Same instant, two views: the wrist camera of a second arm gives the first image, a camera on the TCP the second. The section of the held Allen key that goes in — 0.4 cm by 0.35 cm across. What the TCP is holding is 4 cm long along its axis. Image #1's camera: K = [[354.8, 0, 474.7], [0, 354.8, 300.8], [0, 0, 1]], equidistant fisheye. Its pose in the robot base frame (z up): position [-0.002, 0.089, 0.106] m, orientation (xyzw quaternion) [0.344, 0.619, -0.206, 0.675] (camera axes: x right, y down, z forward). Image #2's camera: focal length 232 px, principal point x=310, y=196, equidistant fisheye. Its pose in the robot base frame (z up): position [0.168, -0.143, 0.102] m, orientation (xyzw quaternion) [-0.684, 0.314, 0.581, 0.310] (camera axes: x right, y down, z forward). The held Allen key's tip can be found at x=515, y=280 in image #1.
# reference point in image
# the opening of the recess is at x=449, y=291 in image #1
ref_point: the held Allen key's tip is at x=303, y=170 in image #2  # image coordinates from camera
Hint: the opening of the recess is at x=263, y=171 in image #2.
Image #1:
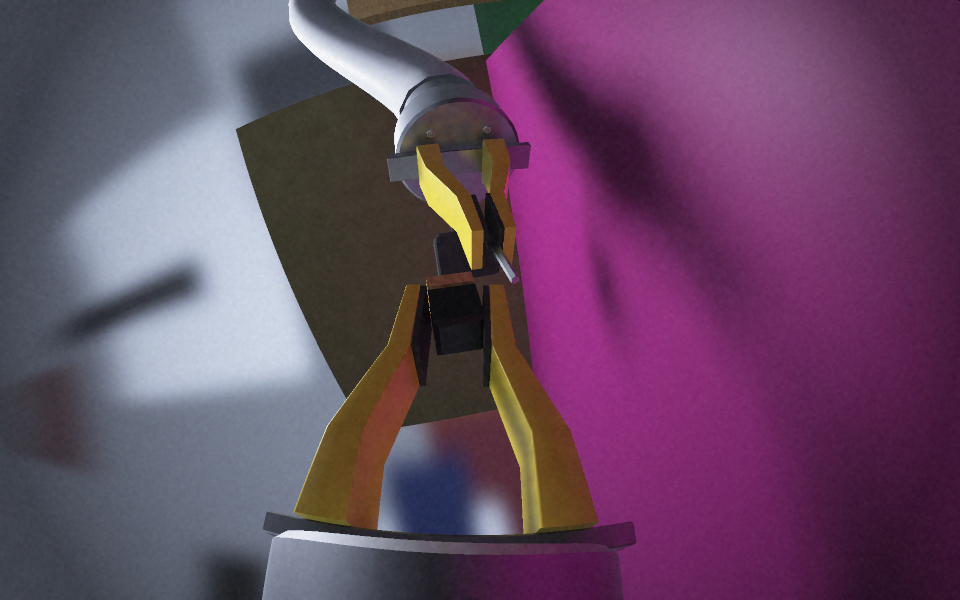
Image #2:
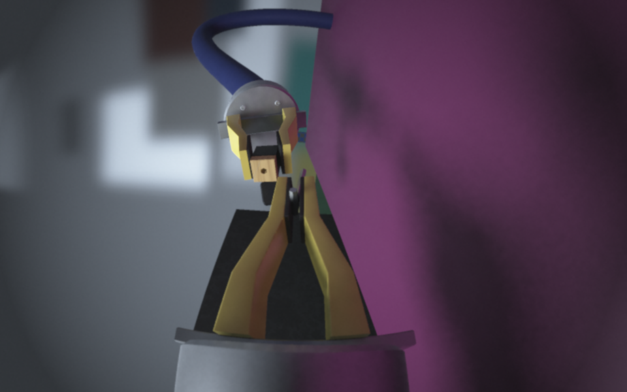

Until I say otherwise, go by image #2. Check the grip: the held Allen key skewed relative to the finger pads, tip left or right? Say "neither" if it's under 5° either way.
Right
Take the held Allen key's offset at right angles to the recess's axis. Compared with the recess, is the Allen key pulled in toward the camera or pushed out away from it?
Pulled in
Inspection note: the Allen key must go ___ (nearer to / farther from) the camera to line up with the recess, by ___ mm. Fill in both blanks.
Farther from, 6.6 mm
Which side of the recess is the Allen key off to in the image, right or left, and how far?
Right, 25.7 mm
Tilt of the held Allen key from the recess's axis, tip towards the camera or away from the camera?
Towards
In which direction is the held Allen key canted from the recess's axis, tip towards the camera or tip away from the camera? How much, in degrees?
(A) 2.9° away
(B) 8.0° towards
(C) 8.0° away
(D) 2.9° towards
D
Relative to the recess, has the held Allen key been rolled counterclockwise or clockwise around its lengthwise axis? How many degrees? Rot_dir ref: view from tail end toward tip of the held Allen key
Unclear from this view: probably between 26.0° clockwise and 3.0° counterclockwise. I'd look again from closer, or from another side.
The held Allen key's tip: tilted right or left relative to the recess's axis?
Right
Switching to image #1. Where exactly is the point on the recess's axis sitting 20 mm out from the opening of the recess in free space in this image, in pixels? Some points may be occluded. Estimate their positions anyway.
x=442, y=260
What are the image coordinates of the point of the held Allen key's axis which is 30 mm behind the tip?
x=489, y=239
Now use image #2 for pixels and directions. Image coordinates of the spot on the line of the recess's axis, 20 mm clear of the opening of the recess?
x=258, y=188
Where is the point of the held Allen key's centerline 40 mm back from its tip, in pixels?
x=294, y=212
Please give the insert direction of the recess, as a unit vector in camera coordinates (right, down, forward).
[-0.01, -0.61, 0.80]
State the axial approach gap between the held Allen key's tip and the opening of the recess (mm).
2.0 mm
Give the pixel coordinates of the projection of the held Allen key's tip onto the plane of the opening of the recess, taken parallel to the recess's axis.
x=303, y=169
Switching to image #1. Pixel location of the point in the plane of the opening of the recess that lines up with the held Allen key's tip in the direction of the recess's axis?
x=517, y=283
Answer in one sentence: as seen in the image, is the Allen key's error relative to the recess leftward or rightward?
Its error is rightward.
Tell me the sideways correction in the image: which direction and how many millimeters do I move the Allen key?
Left, 25.4 mm
